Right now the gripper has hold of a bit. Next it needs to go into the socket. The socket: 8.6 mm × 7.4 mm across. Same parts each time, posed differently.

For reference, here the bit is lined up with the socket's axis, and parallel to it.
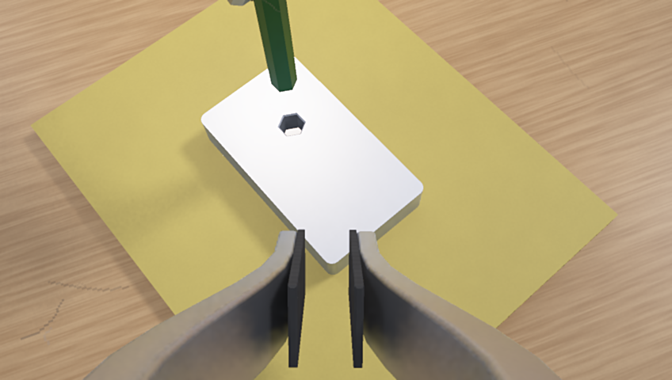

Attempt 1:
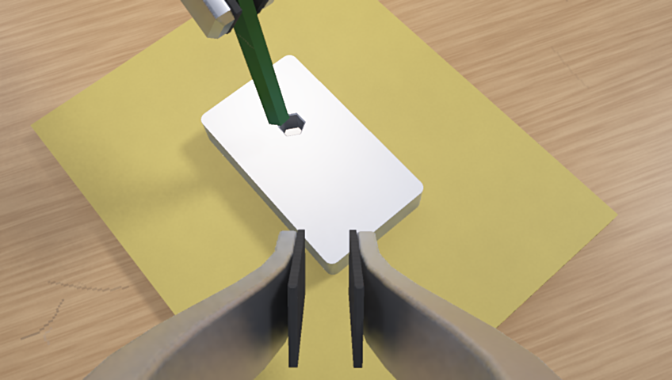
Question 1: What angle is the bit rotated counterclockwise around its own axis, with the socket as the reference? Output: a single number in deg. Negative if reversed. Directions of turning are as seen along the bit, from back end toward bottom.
-24
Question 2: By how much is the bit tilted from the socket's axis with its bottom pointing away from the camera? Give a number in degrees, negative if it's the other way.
-8
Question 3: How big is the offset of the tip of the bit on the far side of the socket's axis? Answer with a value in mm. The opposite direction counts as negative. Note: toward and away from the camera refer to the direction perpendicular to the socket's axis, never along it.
-2.0
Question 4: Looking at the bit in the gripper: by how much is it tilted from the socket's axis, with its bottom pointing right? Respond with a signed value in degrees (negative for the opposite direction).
4
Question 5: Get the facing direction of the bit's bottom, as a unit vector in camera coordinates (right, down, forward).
[0.13, 0.49, 0.86]

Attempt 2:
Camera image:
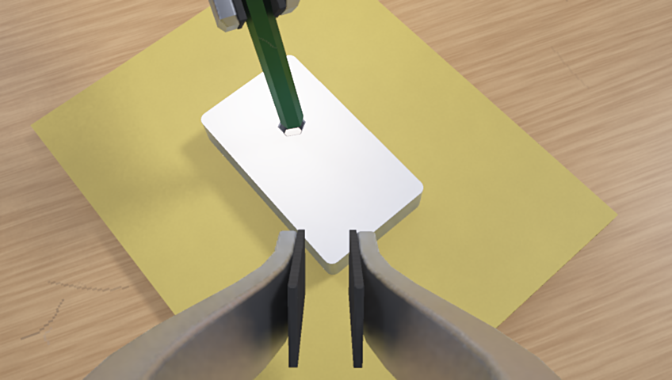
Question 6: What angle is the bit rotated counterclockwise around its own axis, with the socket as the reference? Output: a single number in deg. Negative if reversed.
4
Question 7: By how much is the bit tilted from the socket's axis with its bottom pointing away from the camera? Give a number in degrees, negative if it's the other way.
-9
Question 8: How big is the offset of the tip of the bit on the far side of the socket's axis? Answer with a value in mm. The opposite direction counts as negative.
-1.5
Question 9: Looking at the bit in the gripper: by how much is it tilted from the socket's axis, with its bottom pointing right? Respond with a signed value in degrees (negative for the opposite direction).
5
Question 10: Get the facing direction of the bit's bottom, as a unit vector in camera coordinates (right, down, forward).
[0.14, 0.52, 0.84]

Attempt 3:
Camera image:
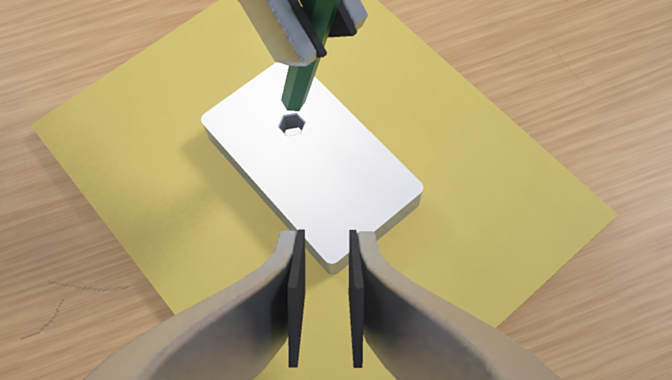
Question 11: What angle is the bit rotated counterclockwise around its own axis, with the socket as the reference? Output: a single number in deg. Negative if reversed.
-10
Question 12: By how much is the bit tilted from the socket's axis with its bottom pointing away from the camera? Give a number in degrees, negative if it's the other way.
12
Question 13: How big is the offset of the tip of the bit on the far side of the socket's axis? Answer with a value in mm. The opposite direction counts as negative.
0.9
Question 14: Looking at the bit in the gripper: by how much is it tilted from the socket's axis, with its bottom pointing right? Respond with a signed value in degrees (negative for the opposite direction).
-9
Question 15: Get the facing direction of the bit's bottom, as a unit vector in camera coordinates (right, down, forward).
[-0.16, 0.21, 0.96]

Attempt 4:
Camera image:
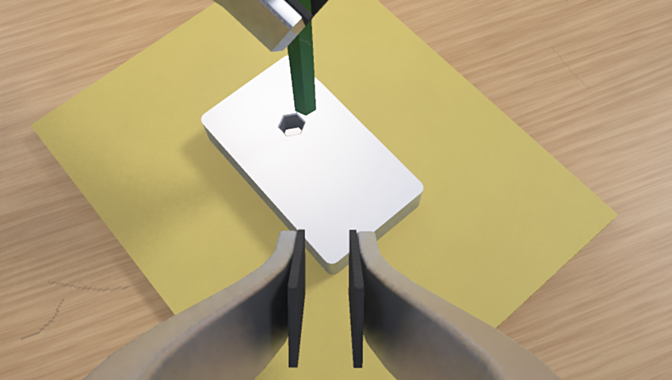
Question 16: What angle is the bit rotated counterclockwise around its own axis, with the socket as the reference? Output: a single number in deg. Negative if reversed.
23
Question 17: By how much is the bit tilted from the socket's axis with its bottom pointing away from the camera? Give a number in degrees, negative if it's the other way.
2
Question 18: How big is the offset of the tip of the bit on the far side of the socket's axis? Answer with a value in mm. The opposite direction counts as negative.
0.2
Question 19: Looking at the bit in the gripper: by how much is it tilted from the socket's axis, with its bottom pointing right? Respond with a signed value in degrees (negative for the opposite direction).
-1
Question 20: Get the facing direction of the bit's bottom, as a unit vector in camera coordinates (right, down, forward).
[0.00, 0.37, 0.93]

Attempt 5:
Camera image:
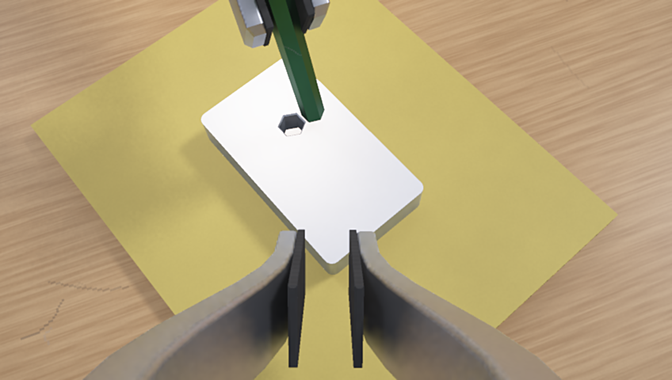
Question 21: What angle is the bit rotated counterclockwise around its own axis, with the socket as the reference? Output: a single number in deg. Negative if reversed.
0
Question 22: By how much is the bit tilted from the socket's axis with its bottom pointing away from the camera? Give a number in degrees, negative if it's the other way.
-1
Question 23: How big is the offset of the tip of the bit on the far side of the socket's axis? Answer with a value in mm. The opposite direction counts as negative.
1.1
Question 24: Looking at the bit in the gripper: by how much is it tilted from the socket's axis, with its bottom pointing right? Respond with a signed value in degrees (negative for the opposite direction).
6
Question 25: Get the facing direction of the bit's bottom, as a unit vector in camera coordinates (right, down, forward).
[0.13, 0.40, 0.91]

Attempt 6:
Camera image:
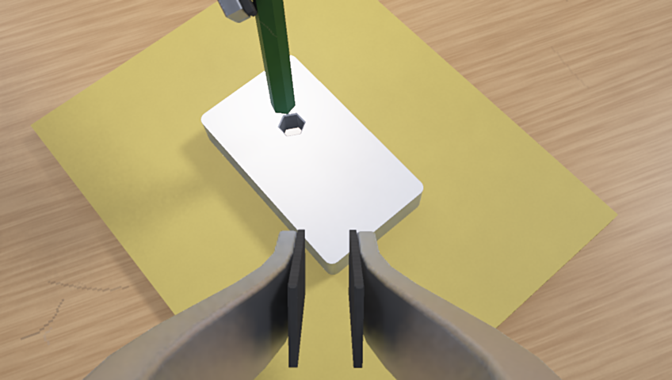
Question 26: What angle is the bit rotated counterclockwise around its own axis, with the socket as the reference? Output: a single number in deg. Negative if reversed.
-17
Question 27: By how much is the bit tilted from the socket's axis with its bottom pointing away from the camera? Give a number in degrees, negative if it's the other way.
-4
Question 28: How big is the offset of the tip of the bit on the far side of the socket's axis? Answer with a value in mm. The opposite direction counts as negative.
-0.7
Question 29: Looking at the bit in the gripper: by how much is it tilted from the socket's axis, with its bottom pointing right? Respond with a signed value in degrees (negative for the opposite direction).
-1
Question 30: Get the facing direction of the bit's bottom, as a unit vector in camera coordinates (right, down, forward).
[0.02, 0.46, 0.89]

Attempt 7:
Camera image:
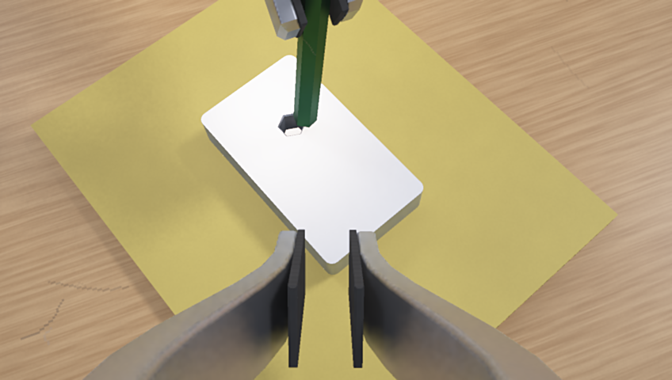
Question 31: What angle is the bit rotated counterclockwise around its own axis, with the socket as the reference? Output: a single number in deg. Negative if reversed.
-20
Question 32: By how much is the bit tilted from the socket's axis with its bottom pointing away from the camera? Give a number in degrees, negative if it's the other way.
-4
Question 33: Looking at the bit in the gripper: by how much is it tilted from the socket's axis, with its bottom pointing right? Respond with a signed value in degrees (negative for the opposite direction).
-7
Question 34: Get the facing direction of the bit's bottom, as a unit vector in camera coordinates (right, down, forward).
[-0.09, 0.48, 0.87]
